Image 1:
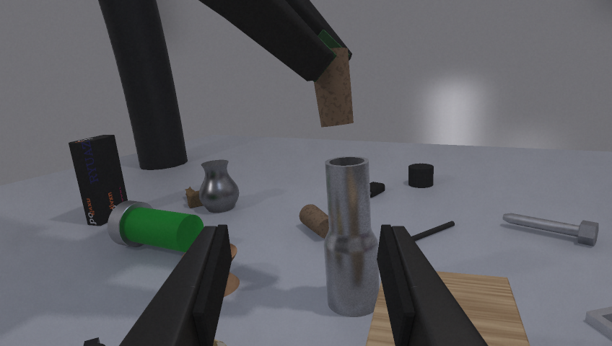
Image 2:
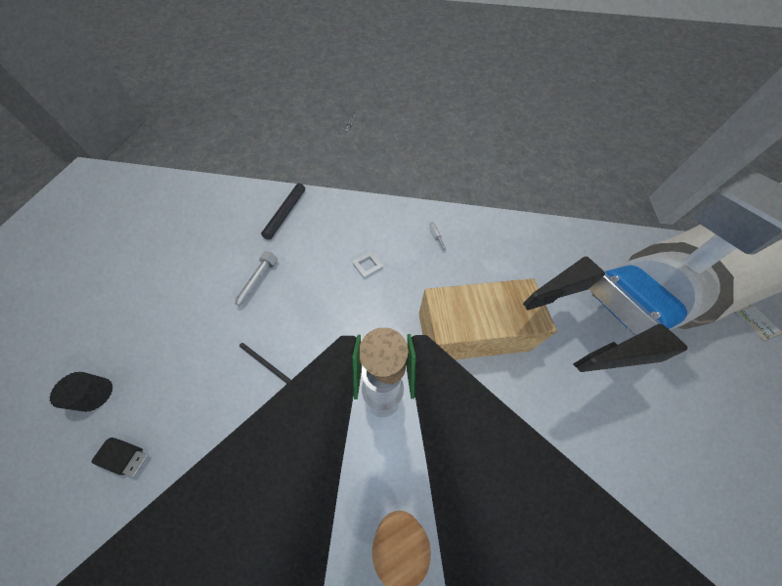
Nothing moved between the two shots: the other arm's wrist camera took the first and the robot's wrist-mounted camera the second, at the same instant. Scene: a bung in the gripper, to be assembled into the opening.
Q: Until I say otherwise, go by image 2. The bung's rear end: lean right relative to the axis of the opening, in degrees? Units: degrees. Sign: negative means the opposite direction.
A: -5
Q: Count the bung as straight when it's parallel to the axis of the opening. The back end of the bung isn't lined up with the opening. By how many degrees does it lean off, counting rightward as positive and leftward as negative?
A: -5°
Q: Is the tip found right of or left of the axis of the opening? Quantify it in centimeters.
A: 0.37 cm right
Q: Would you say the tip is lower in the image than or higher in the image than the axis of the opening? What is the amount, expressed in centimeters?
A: 0.28 cm lower
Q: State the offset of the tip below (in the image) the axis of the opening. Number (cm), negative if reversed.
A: +0.28
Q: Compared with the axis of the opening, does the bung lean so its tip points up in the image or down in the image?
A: up
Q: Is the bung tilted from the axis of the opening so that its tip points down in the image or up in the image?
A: up
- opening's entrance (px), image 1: [346, 161]
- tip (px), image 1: [337, 124]
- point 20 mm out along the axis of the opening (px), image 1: [344, 123]
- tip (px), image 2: [389, 366]
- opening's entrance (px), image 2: [382, 371]
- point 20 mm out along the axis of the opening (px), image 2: [382, 361]
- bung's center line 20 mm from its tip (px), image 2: [386, 359]
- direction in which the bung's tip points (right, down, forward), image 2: [0.06, 0.40, 0.91]
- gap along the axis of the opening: 1.99 cm
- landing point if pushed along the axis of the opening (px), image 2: [388, 376]
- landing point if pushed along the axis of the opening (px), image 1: [339, 162]
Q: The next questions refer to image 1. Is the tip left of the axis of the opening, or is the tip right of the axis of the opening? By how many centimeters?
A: 0.39 cm left
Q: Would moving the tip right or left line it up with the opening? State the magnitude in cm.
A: 0.39 cm right
